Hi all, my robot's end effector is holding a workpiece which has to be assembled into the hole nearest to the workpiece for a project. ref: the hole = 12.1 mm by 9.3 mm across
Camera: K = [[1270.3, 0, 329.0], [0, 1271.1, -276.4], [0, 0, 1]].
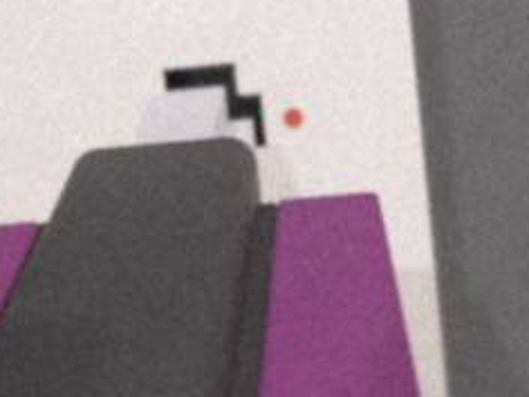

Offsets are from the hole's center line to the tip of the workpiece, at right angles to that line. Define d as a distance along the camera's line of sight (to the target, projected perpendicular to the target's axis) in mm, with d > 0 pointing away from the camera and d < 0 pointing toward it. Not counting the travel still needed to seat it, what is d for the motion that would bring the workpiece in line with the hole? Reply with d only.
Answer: 1.0
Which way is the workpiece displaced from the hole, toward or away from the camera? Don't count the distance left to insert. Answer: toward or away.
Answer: toward
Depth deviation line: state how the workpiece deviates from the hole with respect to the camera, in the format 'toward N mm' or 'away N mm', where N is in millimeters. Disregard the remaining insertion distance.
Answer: toward 1.0 mm
